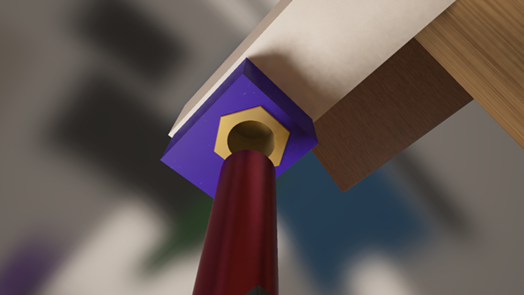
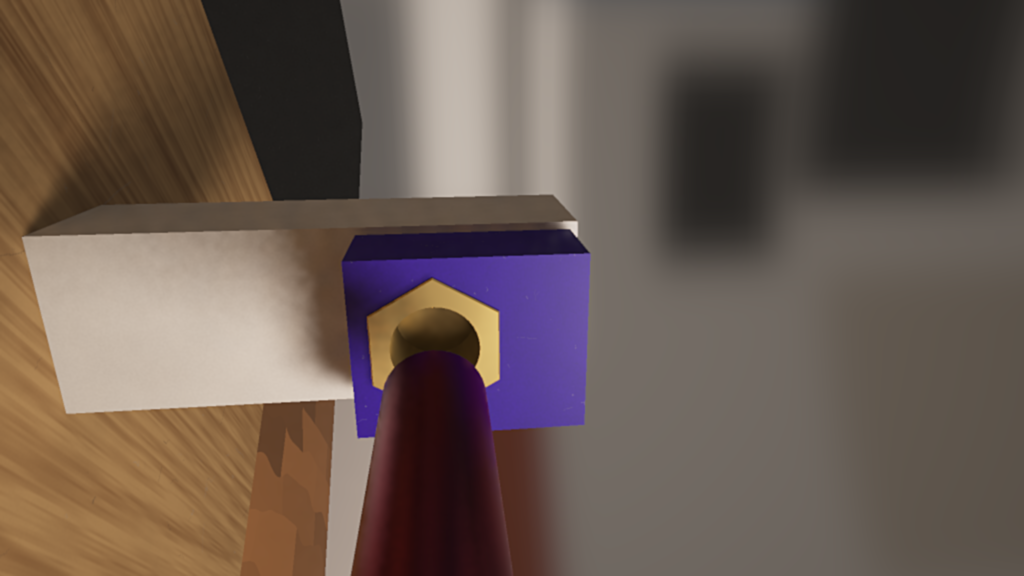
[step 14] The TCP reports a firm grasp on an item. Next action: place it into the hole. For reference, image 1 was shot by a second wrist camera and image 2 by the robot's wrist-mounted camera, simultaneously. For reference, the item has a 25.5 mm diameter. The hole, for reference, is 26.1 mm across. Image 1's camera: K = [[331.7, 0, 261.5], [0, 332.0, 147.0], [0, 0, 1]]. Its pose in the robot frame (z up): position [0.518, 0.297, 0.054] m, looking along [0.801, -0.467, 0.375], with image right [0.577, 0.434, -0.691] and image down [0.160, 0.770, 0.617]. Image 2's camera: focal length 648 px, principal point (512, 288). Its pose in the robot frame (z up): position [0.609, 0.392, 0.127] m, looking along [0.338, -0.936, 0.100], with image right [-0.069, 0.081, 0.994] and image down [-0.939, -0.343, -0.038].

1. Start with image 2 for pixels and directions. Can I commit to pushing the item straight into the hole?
Yes. It's lined up and straight, so push it straight in.
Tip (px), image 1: (248, 173)
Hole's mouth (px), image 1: (251, 142)
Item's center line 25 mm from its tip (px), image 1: (244, 209)
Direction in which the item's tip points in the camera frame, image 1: [0.02, -0.50, 0.86]
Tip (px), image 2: (434, 397)
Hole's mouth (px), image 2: (435, 349)
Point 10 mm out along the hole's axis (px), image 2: (435, 364)
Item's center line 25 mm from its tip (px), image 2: (434, 454)
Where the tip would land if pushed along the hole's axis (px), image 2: (435, 349)
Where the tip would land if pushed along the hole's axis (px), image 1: (251, 142)
